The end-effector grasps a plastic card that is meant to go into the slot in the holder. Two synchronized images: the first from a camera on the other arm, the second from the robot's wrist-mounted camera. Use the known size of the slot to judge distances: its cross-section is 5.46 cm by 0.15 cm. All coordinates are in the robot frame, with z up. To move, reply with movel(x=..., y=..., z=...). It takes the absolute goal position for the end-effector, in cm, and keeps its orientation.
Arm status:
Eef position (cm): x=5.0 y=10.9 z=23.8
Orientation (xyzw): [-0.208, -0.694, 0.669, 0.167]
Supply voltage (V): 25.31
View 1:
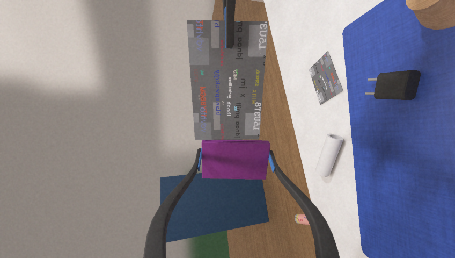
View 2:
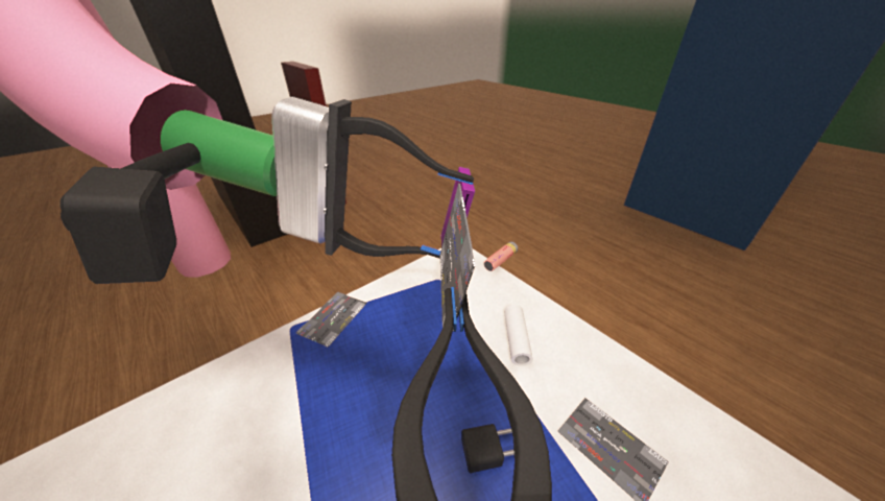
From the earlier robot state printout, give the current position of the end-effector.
x=5.0 y=10.9 z=23.8
